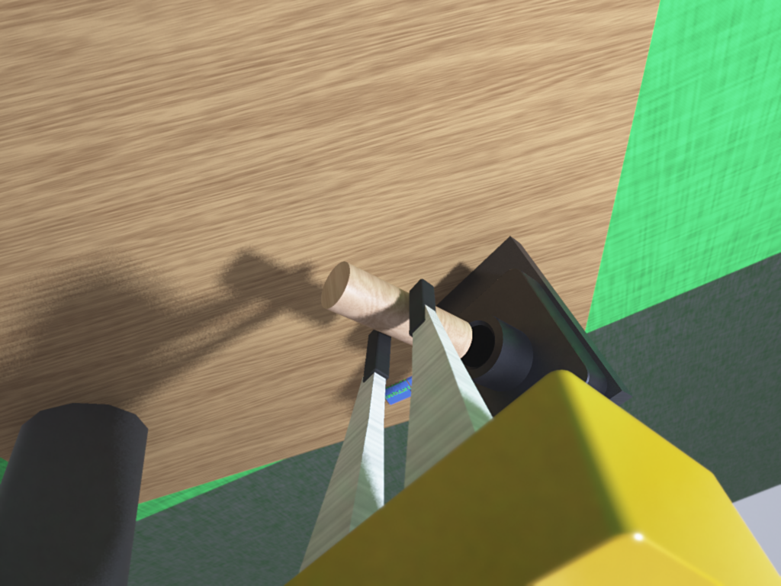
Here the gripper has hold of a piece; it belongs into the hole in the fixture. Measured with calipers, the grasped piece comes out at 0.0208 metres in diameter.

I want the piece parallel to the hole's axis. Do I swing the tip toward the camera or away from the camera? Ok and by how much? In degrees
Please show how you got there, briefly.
Tip at (456, 340)
50 mm back along its center line: (373, 302)
If it were straight, that would be at (378, 305)
The difference has a component of 6.4 px away from the camera
At about 1.37 px/mm, that's 6.4 / 1.37 = 4.7 mm
Its tail end leans asin(4.7 / 50) = 5° that way, so its tip points toward the camera
=> Away, 5 degrees

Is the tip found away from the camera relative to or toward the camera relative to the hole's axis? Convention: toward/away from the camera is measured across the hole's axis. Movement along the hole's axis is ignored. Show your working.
Tip at (456, 340), hole at (473, 344)
Gap along the axis ≈ 15.7 mm
Pushed straight in, it lands at (476, 349)
Its miss has a component of 4.6 px toward the camera
Scale that way ≈ 1.51 px/mm
Offset = 4.6 / 1.51 = 3.0 mm
=> Toward
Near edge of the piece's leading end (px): (469, 346)
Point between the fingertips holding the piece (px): (400, 311)
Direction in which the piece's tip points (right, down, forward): [0.77, 0.38, 0.51]
